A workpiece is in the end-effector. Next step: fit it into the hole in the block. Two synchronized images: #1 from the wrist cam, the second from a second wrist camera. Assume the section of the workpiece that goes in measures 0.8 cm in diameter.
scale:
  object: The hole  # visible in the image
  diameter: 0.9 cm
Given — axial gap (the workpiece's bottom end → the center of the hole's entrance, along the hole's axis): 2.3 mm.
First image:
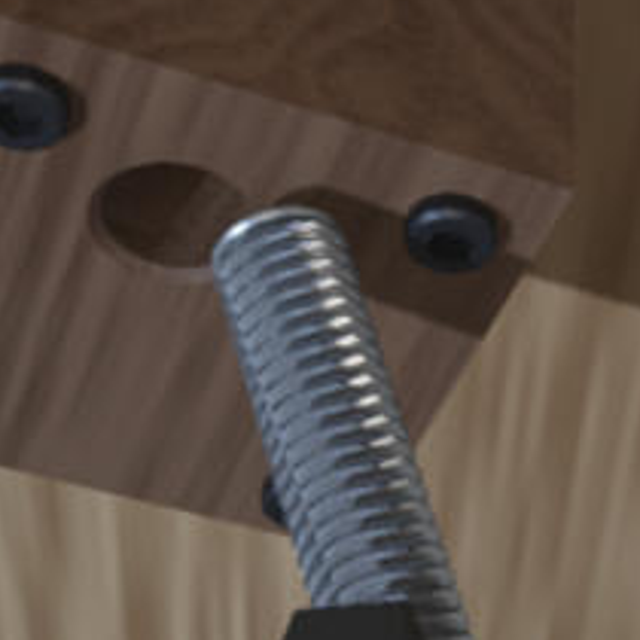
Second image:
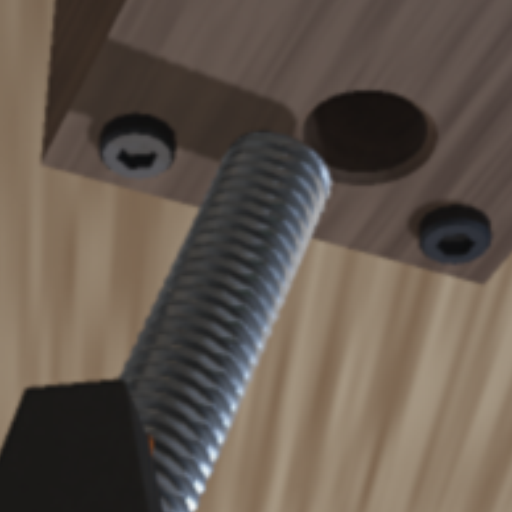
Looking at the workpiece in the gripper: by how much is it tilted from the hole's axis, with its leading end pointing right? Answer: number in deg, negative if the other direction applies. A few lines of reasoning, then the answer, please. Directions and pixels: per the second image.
Leading end at (278, 169)
20 mm back along its center line: (187, 375)
If it were straight, that would be at (279, 406)
The difference has a component of 91.1 px left
At about 15.38 px/mm, that's 91.1 / 15.38 = 5.9 mm
Its rear end leans asin(5.9 / 20) = 17° that way, so its leading end points right
So: +17

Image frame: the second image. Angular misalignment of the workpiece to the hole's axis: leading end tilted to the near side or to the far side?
far side

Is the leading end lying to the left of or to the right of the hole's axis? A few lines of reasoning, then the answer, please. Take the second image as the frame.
Leading end at (278, 169), hole at (365, 139)
Gap along the axis ≈ 2.3 mm
Pushed straight in, it lands at (278, 144)
Its miss has a component of 86.3 px left
Scale that way ≈ 13.99 px/mm
Offset = 86.3 / 13.99 = 6.2 mm
So: left
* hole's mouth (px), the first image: (175, 224)
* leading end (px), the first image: (276, 246)
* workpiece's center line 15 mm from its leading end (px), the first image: (341, 457)
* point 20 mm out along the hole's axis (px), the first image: (138, 497)
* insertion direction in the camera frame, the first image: [0.00, -0.81, 0.58]
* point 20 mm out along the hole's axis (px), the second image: (373, 371)
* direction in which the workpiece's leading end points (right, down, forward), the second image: [0.30, -0.71, 0.63]
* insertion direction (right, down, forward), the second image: [0.00, -0.81, 0.58]
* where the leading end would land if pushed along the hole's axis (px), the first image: (279, 217)

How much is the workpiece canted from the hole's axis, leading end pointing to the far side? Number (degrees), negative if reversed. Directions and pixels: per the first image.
-2

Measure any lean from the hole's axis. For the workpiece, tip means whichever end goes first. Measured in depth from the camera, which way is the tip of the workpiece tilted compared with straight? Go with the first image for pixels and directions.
Toward the camera

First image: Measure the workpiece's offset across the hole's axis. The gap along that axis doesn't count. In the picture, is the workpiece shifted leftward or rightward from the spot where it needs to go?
It's shifted rightward.

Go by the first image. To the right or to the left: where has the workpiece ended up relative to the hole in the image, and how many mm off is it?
To the right, 5.9 mm
